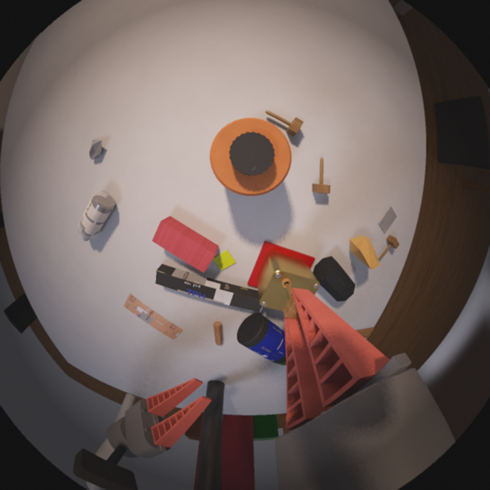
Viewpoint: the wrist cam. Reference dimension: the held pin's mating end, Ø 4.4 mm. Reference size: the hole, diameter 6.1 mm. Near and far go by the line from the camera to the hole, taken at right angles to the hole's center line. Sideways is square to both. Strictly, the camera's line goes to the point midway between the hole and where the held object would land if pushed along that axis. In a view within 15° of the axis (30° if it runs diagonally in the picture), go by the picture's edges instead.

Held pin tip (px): (287, 284)
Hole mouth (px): (286, 284)
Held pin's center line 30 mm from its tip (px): (295, 303)
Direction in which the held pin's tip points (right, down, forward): [0.00, -0.34, 0.94]
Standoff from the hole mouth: 1.2 mm
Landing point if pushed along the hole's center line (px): (287, 284)
